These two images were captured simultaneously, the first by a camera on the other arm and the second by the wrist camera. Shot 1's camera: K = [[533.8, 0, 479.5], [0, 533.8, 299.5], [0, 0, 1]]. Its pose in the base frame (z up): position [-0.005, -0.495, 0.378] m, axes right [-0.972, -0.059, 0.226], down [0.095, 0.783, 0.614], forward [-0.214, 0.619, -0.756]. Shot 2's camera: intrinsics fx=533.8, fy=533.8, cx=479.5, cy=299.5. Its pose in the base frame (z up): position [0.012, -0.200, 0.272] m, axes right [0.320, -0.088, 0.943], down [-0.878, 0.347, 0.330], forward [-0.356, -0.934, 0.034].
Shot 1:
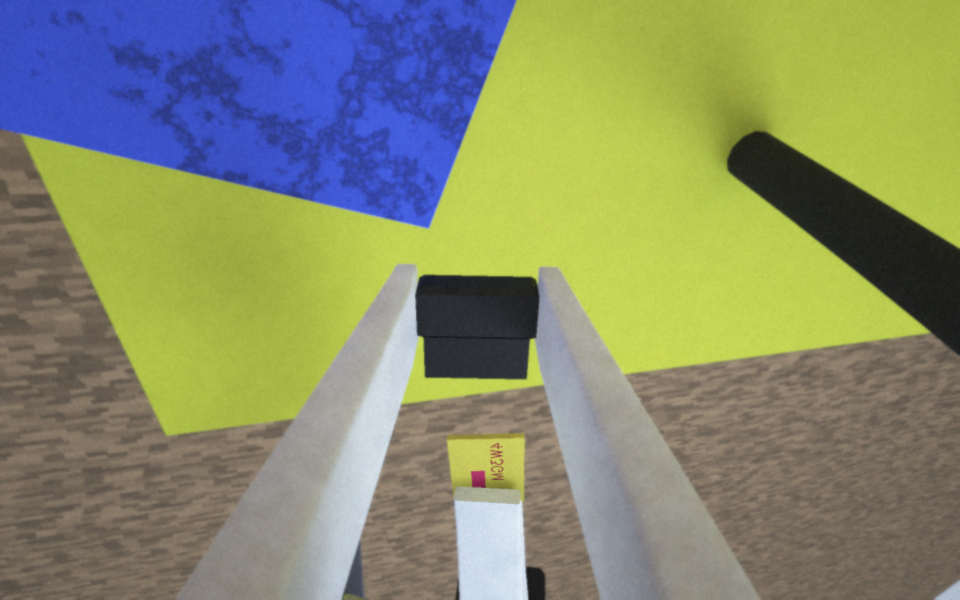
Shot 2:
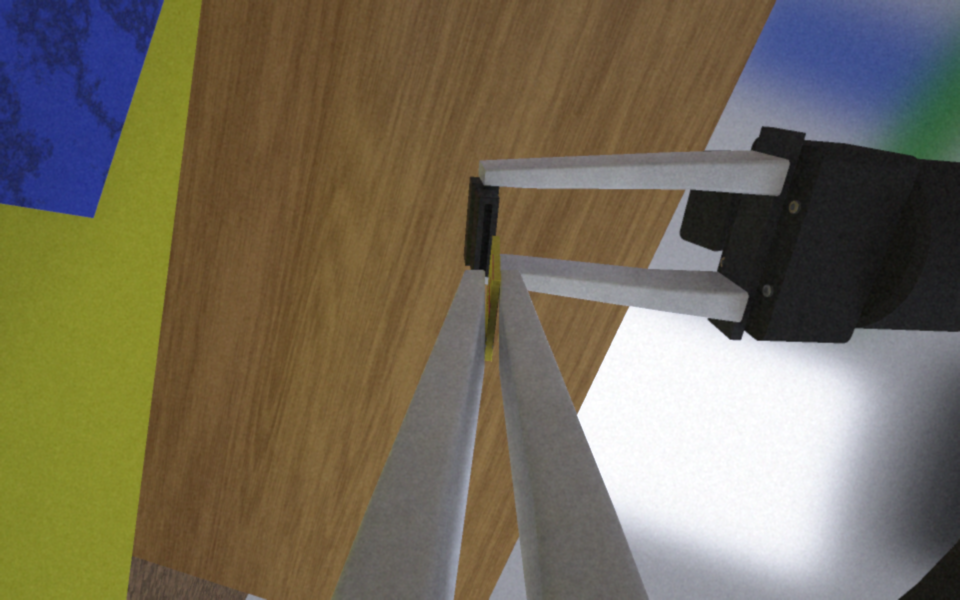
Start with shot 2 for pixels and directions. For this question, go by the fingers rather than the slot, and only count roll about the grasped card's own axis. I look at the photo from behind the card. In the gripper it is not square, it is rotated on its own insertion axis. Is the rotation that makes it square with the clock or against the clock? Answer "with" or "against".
against
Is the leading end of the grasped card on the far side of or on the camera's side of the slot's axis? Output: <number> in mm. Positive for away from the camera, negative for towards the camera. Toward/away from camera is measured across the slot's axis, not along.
+3.3
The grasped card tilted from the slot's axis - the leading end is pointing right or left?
Right
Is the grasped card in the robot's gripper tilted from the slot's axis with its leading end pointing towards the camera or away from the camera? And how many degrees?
1.4° towards
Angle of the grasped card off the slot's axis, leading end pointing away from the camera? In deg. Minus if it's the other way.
-1.4
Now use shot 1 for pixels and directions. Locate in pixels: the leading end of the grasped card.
(485, 436)
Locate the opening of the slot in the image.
(476, 372)
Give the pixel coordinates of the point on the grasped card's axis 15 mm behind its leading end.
(487, 467)
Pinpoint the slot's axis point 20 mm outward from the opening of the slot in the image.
(475, 424)
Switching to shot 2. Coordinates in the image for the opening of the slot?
(485, 238)
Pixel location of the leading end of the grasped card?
(492, 272)
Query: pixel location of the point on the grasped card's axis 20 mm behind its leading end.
(492, 301)
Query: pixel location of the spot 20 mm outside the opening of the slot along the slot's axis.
(491, 257)
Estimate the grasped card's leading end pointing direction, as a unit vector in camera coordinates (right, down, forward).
[0.02, -0.45, 0.89]
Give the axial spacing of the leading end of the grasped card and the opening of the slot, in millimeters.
24.4
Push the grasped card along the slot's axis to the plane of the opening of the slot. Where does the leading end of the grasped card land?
(485, 247)
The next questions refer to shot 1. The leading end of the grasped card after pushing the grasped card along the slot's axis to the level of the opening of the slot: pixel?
(487, 372)
